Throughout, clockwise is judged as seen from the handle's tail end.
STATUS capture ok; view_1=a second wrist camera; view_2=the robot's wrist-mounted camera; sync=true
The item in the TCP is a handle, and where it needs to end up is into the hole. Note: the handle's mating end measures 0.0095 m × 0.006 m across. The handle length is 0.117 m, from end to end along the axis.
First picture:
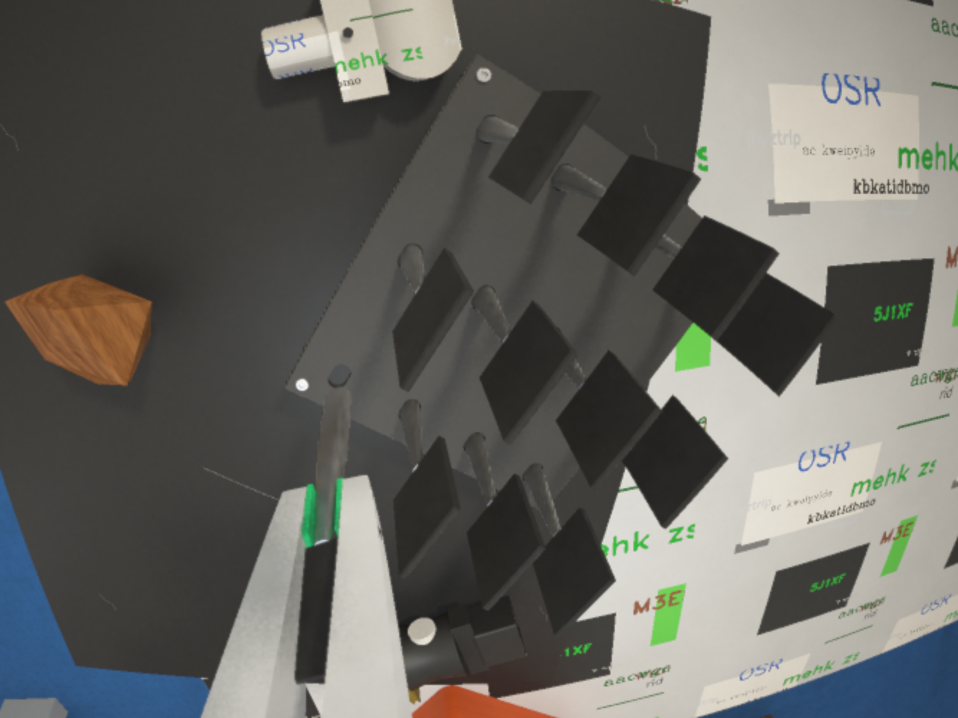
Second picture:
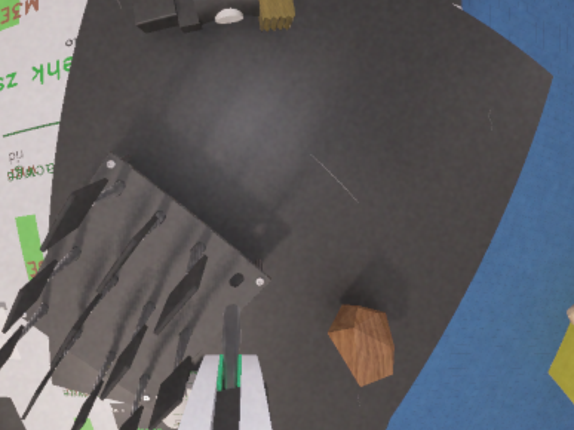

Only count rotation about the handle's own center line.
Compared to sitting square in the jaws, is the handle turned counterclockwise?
yes
